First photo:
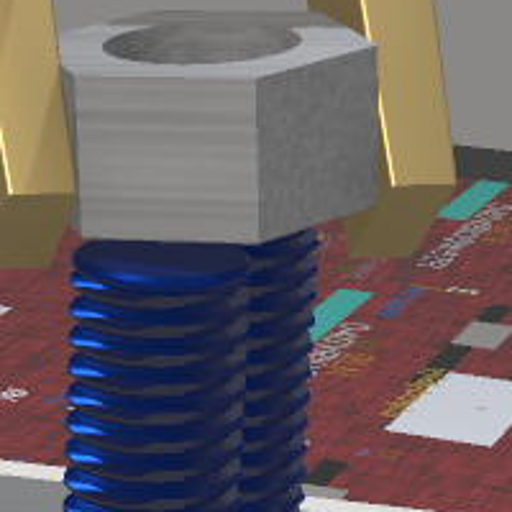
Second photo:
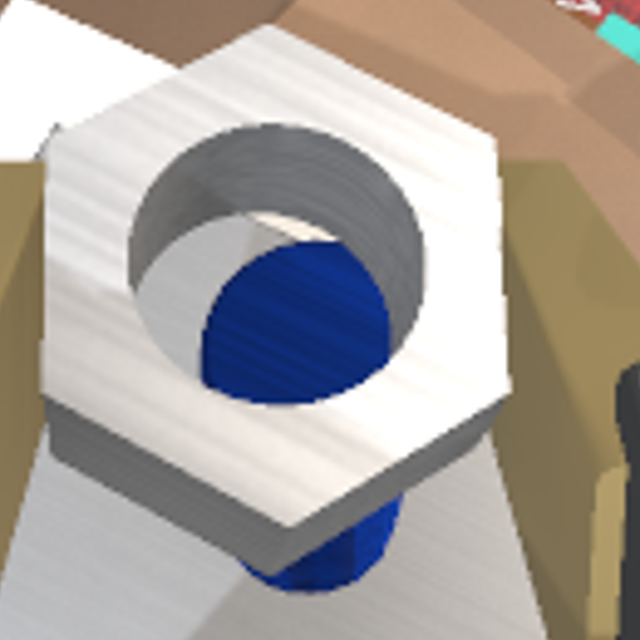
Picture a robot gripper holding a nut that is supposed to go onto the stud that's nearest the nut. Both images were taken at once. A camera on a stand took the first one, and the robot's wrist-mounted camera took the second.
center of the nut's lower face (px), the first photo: (206, 201)
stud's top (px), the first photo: (162, 254)
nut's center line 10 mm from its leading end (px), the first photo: (203, 108)
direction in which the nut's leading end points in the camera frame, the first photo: [0.05, 0.93, 0.35]
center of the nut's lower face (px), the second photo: (260, 337)
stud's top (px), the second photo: (319, 347)
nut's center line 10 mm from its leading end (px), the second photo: (270, 294)
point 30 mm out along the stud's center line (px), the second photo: (332, 202)
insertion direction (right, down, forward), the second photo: [0.00, 0.42, 0.91]
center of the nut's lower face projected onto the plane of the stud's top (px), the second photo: (260, 358)
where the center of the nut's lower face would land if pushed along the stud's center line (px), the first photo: (203, 250)

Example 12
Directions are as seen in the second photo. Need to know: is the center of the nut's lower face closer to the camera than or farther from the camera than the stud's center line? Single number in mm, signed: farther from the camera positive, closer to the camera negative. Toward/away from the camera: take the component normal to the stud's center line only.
-1.2

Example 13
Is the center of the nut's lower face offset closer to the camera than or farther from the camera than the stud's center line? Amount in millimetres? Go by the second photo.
1.2 mm closer

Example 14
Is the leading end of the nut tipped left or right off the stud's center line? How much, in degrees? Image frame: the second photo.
4° left

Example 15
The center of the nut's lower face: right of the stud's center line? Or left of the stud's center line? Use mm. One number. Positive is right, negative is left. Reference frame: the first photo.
4.4

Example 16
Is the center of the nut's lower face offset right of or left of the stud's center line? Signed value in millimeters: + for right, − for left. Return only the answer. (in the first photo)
4.4
